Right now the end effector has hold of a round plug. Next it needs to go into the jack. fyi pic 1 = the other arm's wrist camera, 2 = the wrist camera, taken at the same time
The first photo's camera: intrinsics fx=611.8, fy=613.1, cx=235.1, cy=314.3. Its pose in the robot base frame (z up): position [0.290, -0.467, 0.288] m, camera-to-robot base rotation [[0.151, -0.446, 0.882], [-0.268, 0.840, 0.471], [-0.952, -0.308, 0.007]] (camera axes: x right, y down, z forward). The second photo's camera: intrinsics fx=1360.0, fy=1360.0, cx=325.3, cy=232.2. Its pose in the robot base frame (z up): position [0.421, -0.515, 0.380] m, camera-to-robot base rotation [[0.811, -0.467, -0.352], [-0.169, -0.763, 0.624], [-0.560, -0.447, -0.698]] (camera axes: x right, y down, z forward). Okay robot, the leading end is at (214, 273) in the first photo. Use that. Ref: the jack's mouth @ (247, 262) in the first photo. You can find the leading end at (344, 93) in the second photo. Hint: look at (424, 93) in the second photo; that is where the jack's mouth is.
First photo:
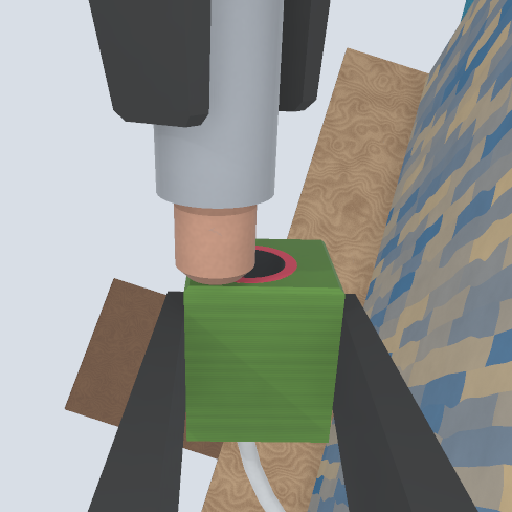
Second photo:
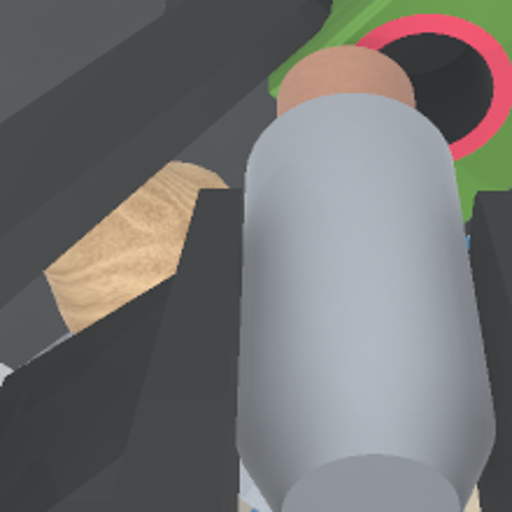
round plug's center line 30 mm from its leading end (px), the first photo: (216, 81)
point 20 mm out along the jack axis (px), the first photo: (250, 146)
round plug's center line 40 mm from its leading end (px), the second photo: (363, 392)
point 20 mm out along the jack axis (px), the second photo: (442, 221)
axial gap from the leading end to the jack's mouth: 0 mm
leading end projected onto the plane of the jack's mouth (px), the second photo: (344, 92)
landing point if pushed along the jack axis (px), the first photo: (214, 274)
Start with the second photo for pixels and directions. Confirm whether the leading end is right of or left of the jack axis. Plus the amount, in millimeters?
left, 8 mm
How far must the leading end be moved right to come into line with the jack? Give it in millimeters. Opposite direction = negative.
8
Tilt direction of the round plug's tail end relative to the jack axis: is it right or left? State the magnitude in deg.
0°
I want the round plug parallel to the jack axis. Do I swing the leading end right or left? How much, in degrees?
0°
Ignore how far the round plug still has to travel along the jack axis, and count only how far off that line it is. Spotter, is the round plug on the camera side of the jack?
Yes
